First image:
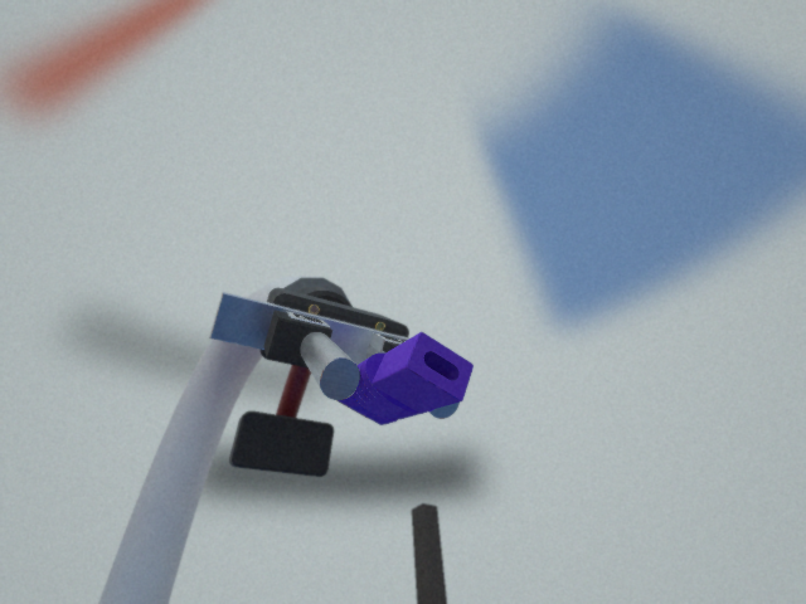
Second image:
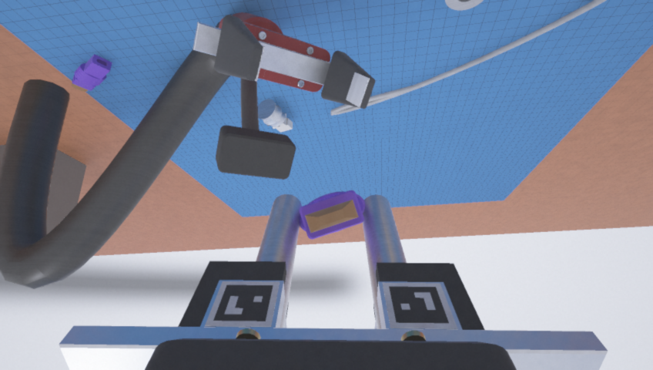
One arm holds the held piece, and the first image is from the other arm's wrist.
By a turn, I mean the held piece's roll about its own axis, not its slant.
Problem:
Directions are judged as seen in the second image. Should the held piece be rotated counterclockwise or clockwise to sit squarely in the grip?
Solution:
Clockwise

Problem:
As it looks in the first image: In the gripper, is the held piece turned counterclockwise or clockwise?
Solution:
Clockwise
